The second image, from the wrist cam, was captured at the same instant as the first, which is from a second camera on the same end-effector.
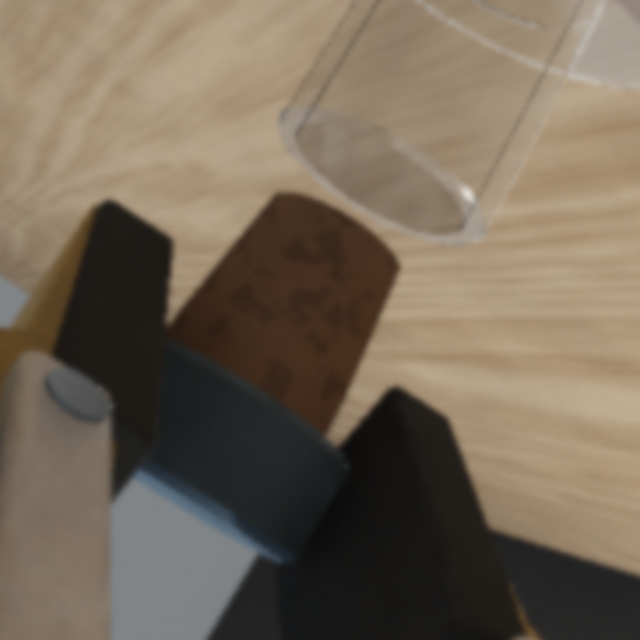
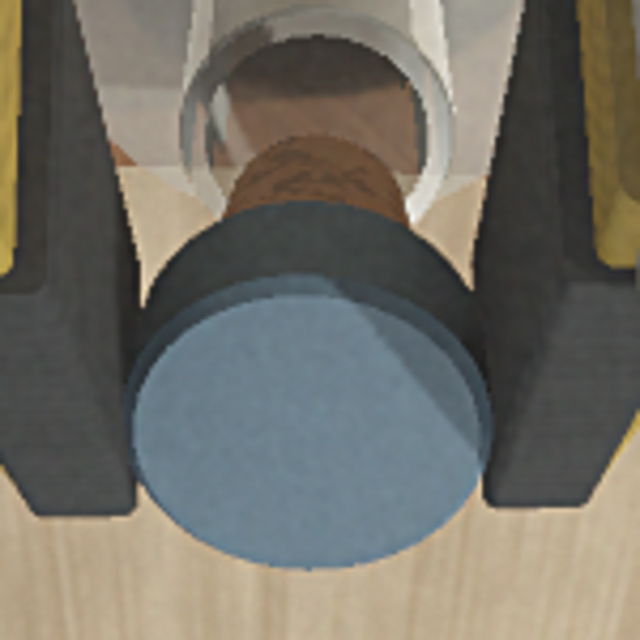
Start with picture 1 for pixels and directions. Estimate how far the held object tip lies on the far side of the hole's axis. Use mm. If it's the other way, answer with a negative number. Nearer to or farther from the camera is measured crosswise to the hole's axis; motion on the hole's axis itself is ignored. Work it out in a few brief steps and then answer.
Picture 1: tip at [335, 235], hole at [379, 181]
Picture 2: tip at [317, 217], hole at [317, 143]
Let g be the gap along the axis, d the offset away from picture 1's camera, and s the offset to the right in picture 1
s ≈ -1.1 mm
In picture 1 it looks 7.3 mm out along the axis: 0.94 g + 0.34 d = 7.3
In picture 2 it looks 6.3 mm out along the axis: 0.48 g + 0.83 d - 0.27 s = 6.3
Solving: g = 6.5 mm, d = 3.5 mm
Answer: +3.5

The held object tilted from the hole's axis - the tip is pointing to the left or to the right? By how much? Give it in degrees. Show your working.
Tip at [335, 235]
30 mm back along its center line: [186, 478]
If it were straight, that would be at [189, 480]
The difference has a component of 3.9 px to the left
At about 9.88 px/mm, that's 3.9 / 9.88 = 0.4 mm
Its rear end leans asin(0.4 / 30) = 1° that way, so its tip points to the right
Answer: Right, 1°

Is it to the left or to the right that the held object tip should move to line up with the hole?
Right

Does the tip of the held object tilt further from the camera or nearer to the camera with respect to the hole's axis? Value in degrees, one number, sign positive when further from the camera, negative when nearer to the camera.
+2
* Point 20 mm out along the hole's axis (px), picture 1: [284, 343]
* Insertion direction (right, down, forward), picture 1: [0.51, -0.84, 0.19]
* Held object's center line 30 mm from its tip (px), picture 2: [307, 424]
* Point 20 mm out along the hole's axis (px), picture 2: [317, 268]
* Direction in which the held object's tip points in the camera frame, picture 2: [0.01, -0.69, 0.72]
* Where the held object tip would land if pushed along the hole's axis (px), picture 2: [317, 179]
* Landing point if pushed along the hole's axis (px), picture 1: [364, 185]
